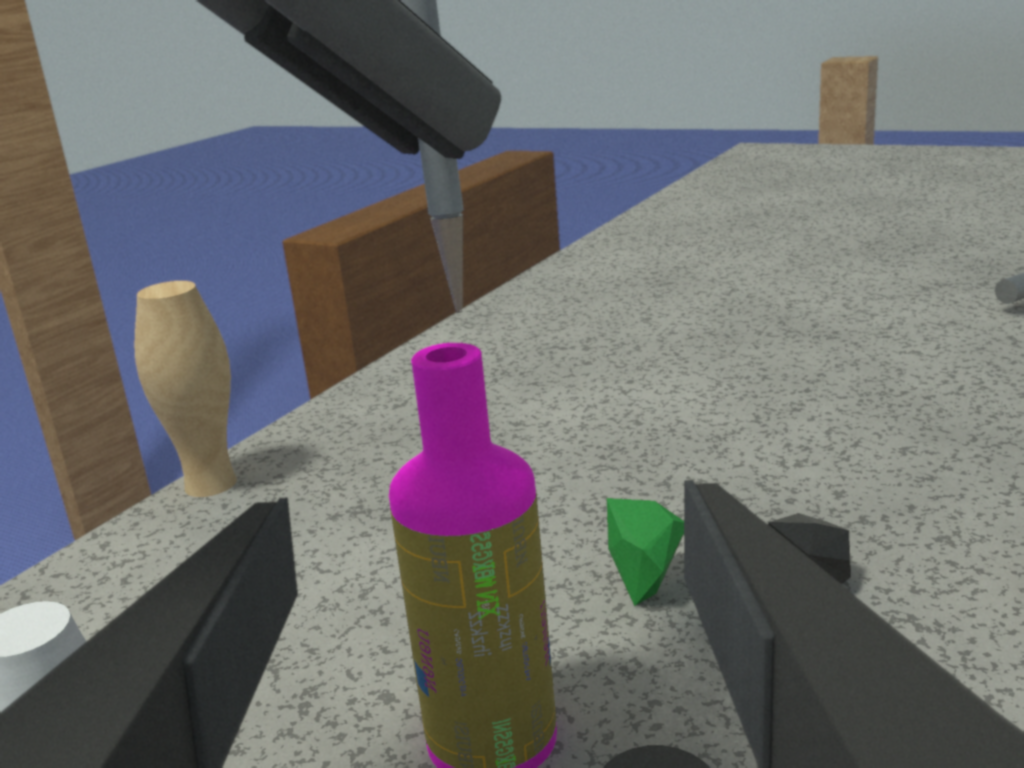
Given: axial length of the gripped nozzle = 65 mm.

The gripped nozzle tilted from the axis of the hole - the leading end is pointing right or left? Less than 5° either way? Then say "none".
none
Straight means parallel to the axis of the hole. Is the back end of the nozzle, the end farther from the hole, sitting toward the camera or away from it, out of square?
Away from it
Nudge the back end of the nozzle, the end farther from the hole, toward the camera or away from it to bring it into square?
Toward the camera
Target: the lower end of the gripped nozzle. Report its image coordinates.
(459, 312)
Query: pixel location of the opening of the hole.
(446, 354)
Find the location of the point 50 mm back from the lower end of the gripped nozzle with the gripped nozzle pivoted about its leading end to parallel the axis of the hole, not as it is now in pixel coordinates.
(432, 69)
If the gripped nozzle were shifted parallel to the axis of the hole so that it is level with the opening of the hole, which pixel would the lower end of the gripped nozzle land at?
(463, 347)
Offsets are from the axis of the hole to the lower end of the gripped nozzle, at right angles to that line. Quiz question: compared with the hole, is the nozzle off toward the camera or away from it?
Away from it
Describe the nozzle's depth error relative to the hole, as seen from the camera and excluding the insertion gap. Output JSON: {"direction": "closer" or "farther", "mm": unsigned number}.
{"direction": "farther", "mm": 3}
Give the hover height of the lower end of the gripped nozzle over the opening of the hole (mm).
8 mm
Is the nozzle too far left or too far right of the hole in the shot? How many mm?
Right, 4 mm
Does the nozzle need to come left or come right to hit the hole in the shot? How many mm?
Left, 4 mm
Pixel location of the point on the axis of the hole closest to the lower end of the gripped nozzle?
(442, 319)
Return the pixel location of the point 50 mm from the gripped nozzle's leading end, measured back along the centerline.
(426, 68)
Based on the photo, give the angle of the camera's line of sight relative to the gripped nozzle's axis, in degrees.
77°
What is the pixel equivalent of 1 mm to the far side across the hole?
1.7
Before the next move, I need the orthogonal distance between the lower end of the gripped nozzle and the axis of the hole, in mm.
5 mm
